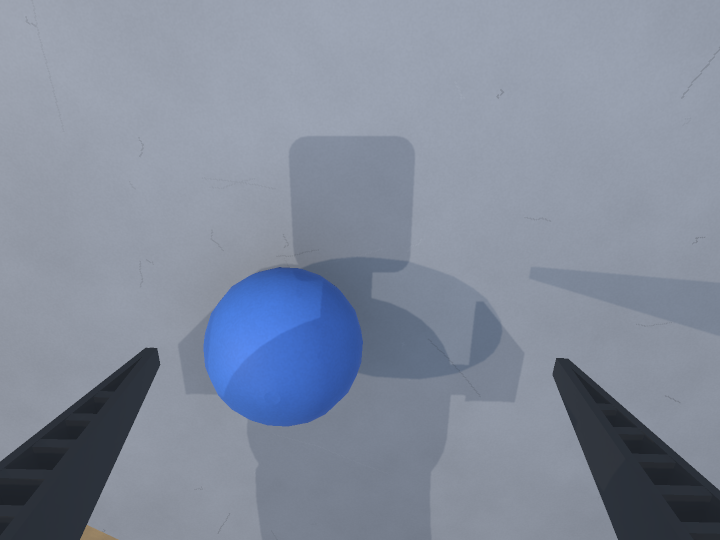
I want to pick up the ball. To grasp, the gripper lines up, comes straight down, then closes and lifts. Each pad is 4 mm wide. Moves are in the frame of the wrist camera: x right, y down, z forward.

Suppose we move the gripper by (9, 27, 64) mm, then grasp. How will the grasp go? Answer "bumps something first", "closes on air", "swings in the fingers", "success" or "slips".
bumps something first

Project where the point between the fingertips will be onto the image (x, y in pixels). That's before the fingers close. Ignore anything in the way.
(385, 410)

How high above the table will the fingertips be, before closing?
30 mm

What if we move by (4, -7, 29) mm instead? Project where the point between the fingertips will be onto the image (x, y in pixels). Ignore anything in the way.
(373, 314)

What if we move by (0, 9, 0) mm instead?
(356, 403)

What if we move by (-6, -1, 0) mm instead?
(326, 358)

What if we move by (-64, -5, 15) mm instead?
(85, 328)

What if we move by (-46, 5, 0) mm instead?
(132, 387)

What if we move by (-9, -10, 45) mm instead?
(328, 300)

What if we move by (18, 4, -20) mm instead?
(462, 405)
